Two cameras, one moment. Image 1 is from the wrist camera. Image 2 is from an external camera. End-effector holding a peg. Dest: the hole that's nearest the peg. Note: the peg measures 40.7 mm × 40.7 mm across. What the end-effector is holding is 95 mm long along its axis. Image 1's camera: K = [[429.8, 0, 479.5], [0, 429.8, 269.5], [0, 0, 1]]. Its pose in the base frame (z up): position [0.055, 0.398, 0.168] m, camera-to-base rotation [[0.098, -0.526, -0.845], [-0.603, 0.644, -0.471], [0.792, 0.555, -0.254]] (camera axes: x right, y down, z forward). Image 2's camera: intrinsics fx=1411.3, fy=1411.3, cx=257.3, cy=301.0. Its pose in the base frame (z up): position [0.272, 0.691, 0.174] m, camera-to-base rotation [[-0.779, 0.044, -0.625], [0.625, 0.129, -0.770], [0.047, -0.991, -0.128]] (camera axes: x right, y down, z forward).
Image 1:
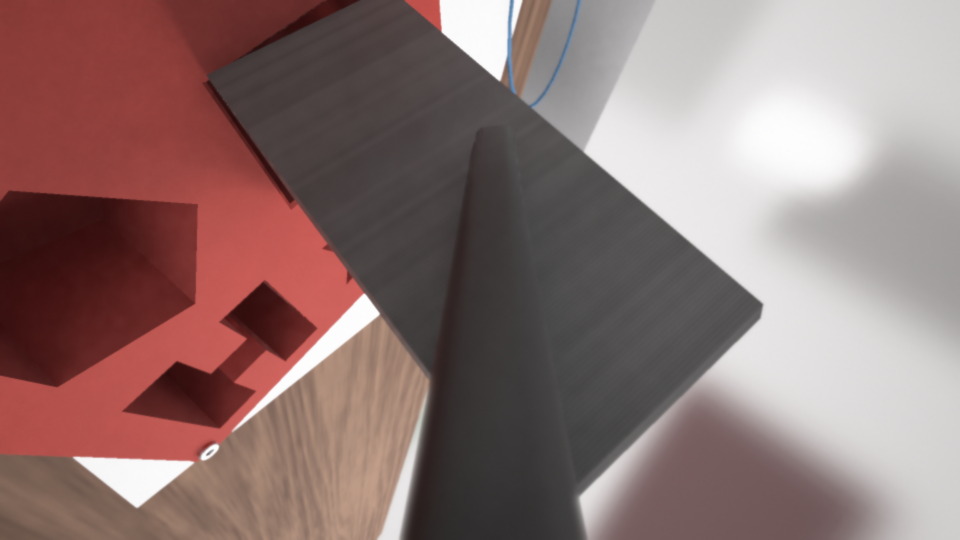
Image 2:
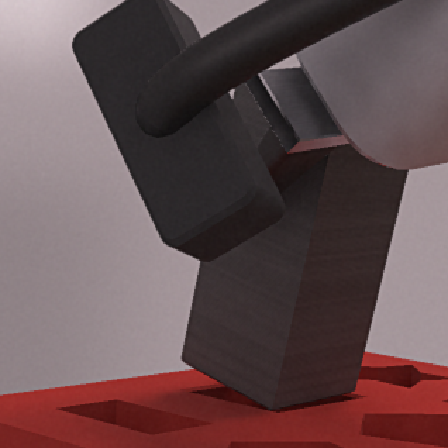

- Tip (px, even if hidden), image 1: (333, 104)
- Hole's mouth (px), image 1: (323, 105)
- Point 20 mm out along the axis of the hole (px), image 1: (381, 143)
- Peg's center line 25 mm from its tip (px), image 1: (390, 168)
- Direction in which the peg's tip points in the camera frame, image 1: [-0.63, -0.70, 0.35]
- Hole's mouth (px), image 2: (273, 393)
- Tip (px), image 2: (267, 378)
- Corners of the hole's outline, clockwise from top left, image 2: (183, 389), (269, 376), (363, 396), (277, 411)
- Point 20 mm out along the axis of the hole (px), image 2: (276, 332)
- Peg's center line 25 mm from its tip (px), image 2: (283, 306)
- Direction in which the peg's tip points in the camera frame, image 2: [-0.20, 0.93, 0.30]
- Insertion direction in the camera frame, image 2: [-0.05, 0.99, 0.13]
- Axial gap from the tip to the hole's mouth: 5 mm
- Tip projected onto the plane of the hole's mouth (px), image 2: (266, 394)
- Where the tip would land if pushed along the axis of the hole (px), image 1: (318, 95)
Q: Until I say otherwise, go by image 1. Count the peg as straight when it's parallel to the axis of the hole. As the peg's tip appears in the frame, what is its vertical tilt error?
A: Tip tilted up
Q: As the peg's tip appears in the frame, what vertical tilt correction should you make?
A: Tip tilted down
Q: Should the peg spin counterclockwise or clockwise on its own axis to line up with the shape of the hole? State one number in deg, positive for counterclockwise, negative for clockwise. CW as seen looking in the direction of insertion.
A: -1
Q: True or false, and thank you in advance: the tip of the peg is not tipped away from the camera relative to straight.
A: False
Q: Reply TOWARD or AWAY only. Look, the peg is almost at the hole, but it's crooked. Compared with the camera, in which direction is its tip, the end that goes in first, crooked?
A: AWAY
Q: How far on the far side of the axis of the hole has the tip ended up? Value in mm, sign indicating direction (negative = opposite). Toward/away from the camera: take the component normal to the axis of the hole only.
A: -3
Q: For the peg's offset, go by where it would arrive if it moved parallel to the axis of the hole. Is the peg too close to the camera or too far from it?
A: Too close
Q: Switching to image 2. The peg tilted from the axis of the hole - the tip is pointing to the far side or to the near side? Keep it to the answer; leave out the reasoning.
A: Far side
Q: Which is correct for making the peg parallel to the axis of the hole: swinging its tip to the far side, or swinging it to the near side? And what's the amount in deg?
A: 10 degrees to the near side
